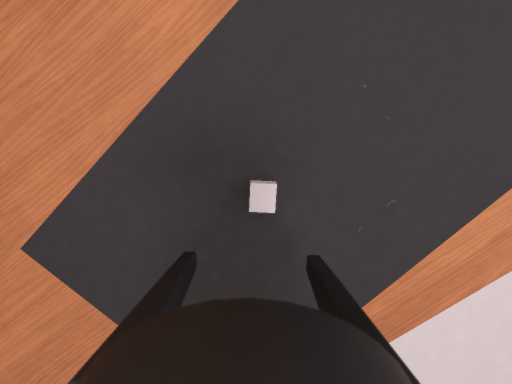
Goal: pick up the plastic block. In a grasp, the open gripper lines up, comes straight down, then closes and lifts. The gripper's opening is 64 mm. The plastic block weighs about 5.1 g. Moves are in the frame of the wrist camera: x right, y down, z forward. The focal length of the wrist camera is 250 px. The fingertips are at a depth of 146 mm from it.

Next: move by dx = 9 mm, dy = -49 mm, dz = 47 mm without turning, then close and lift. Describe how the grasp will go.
It's held firmly, and lifts cleanly.

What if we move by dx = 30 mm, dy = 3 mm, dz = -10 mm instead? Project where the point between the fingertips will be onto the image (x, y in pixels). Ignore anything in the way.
[306, 272]

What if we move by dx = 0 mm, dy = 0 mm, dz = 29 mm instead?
[252, 249]

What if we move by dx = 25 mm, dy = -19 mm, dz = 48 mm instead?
[284, 220]

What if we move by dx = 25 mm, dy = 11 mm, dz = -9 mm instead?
[297, 285]
